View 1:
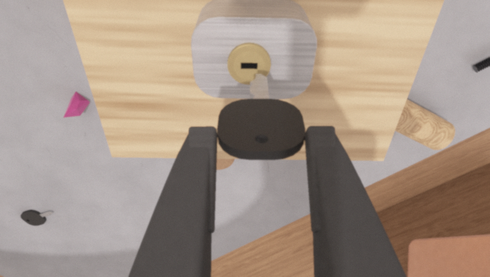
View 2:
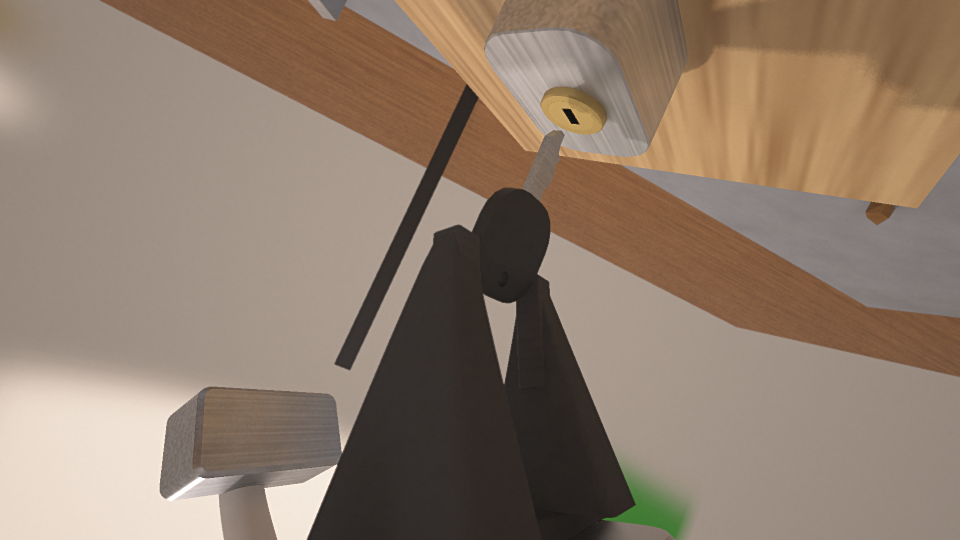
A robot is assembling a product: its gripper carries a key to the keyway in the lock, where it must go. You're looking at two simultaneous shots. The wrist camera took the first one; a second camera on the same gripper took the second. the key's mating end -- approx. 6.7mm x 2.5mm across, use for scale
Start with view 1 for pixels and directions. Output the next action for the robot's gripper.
Shift the key 3.5 mm left and 1.5 mm toward the camera. Then push it straight in.
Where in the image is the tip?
[258, 76]
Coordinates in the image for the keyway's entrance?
[249, 65]
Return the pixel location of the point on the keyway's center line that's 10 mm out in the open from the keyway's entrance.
[249, 77]
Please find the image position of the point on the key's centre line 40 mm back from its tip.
[261, 142]
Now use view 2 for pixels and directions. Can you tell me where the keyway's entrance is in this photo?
[571, 116]
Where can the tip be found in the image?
[559, 132]
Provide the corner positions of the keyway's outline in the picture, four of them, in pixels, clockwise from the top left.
[561, 108], [570, 108], [580, 124], [571, 123]
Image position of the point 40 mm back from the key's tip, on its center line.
[498, 276]
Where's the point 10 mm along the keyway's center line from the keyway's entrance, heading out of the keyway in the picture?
[555, 150]
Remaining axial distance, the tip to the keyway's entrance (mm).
6.9 mm
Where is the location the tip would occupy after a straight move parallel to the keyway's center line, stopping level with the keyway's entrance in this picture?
[570, 108]
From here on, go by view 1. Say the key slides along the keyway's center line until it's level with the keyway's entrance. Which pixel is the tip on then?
[257, 68]
